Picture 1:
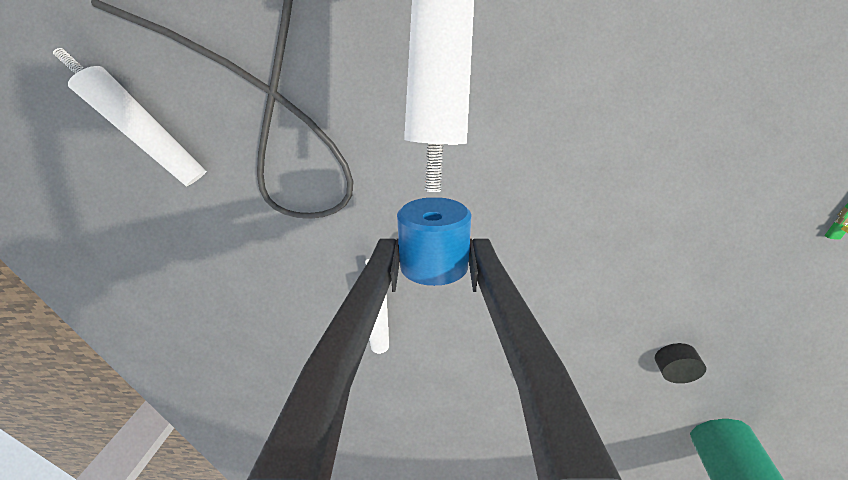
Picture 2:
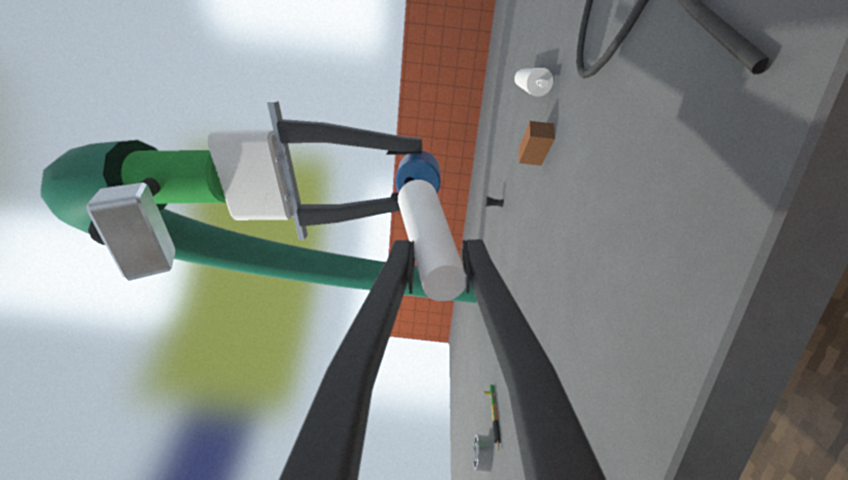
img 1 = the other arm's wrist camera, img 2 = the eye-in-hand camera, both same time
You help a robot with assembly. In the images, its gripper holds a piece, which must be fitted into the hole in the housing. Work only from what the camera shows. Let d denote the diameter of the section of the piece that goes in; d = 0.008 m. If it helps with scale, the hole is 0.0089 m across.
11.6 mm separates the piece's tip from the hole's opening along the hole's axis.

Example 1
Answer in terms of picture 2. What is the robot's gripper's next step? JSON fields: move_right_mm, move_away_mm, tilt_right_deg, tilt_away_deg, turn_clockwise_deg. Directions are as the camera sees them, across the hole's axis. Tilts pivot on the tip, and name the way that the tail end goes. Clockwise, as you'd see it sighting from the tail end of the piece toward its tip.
{"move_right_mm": -3.6, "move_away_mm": 0.8, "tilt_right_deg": -10, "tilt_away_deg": -1, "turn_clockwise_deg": 0}
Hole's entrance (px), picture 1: [432, 216]
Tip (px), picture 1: [432, 190]
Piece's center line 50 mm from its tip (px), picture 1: [439, 72]
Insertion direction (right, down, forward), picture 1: [0.00, 0.86, 0.51]
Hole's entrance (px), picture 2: [410, 182]
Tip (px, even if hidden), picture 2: [413, 186]
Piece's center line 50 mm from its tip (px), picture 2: [423, 215]
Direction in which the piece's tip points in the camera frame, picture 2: [-0.17, -0.50, 0.85]
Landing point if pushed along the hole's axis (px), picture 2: [414, 182]
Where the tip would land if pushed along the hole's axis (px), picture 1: [432, 212]
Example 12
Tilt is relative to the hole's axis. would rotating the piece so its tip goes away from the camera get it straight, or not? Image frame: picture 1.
yes
